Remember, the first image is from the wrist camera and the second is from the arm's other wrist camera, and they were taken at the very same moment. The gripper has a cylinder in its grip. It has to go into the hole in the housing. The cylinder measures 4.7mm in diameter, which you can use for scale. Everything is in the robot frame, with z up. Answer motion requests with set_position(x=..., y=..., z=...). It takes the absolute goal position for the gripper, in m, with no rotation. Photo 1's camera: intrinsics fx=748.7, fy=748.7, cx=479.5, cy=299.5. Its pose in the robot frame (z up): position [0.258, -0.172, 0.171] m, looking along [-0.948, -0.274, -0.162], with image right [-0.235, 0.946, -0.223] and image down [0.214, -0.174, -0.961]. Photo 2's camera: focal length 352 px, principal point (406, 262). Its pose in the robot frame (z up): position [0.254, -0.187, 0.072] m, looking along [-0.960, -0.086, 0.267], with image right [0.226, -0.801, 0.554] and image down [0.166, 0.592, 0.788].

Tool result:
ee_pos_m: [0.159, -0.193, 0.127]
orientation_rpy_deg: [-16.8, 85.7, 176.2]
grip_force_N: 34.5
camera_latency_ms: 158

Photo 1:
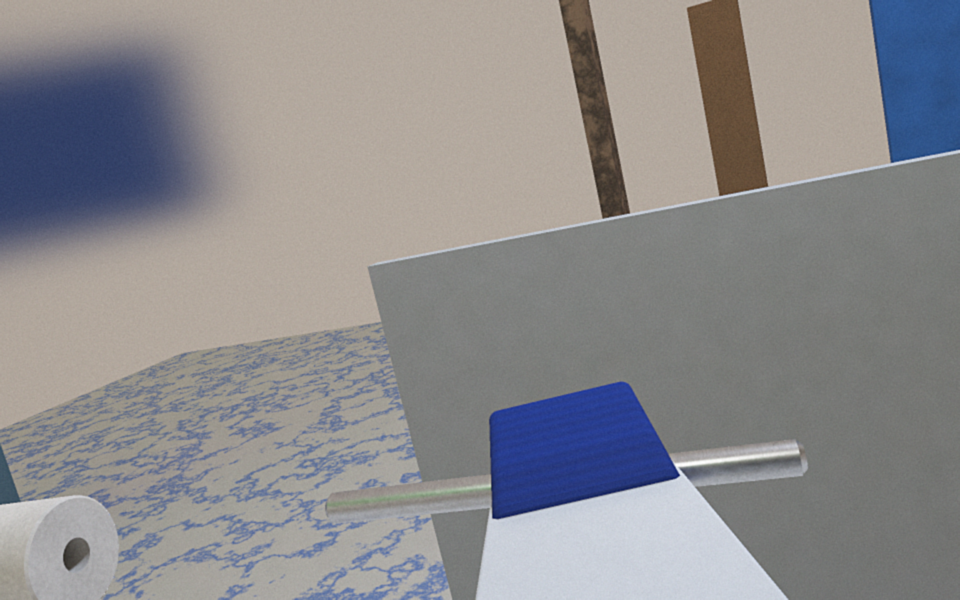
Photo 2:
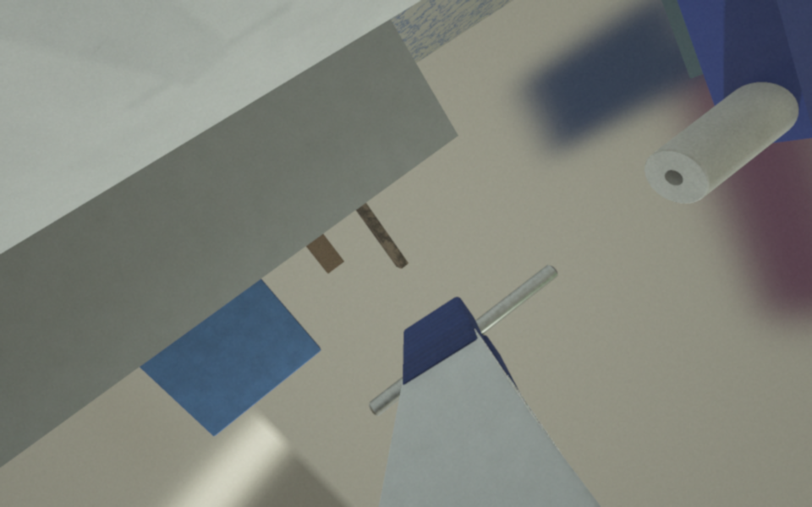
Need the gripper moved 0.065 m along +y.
set_position(x=0.159, y=-0.128, z=0.127)
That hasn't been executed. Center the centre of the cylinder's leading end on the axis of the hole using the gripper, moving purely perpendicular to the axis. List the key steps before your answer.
Now at [0.159, -0.193, 0.127]
Move by [0.003, 0.000, -0.002]
x: 0.159 + 0.003 = 0.162
y: -0.193 + 0.000 = -0.193
z: 0.127 - 0.002 = 0.125
Final answer: set_position(x=0.162, y=-0.193, z=0.125)
